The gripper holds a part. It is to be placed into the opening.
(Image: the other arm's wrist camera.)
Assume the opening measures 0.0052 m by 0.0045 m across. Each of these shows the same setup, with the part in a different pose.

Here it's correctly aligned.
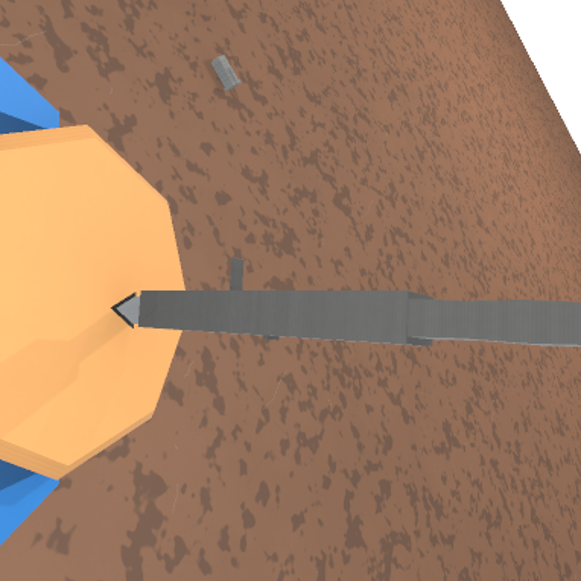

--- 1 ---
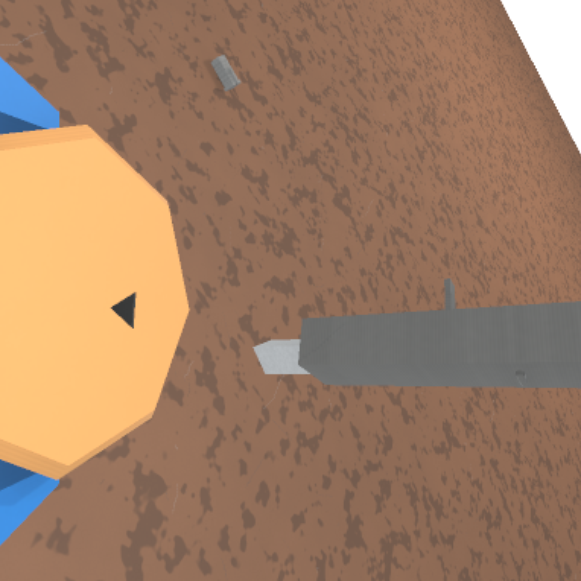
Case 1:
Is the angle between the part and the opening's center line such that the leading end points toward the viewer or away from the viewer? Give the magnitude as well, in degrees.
5° toward
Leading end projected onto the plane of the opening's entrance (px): [112, 340]
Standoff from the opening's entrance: 26.7 mm

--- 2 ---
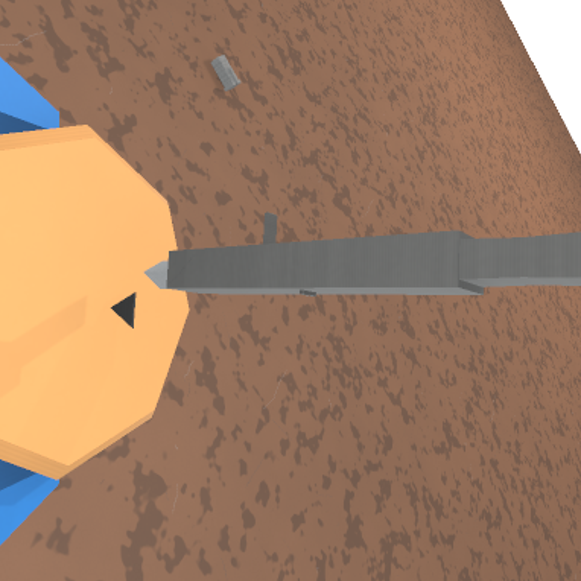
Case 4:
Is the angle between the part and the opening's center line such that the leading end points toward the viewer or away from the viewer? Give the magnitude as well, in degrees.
2° away
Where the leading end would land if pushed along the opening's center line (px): [131, 274]
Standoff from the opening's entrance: 5.1 mm

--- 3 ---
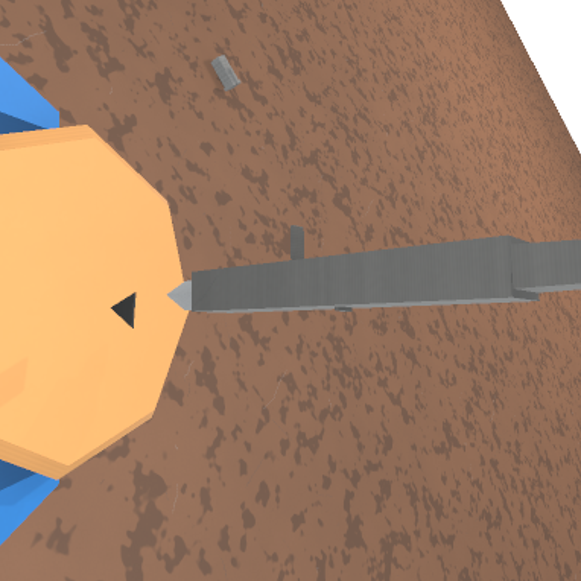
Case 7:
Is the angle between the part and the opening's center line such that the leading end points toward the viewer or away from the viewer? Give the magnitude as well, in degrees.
4° away
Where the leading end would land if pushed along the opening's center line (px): [130, 295]
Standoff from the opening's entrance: 10.0 mm
